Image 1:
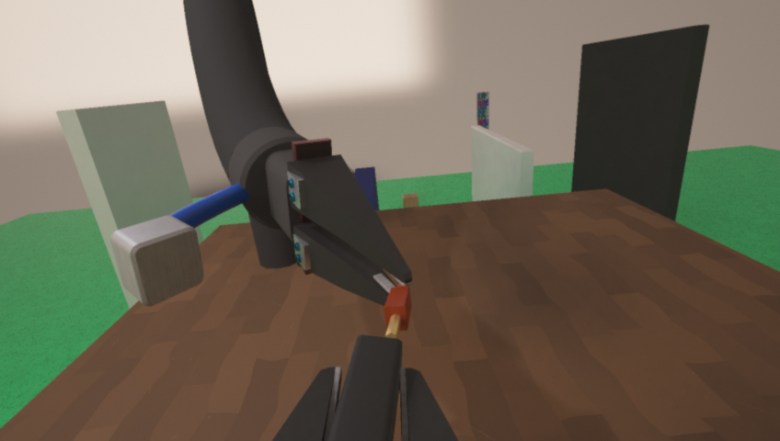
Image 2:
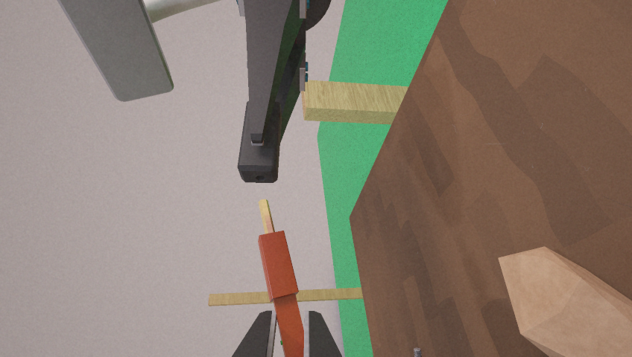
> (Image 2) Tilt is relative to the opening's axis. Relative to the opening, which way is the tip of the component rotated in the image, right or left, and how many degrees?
Left, 16 degrees
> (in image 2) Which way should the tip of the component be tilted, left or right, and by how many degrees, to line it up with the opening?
Right, 16 degrees
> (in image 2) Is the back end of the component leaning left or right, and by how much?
Right, 16°
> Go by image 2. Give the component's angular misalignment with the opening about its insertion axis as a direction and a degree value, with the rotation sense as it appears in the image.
clockwise 10 deg
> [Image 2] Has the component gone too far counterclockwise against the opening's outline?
No
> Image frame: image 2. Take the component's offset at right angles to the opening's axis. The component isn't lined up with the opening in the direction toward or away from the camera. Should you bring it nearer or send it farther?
Nearer
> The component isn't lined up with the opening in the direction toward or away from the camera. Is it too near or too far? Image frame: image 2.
Too far
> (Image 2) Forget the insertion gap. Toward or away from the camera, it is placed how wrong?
Too far away from the camera
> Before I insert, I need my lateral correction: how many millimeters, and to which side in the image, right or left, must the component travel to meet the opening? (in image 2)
2 mm, left
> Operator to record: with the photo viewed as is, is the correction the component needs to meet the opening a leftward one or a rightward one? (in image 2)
Leftward
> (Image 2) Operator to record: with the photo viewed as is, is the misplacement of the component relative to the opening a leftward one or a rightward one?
Rightward
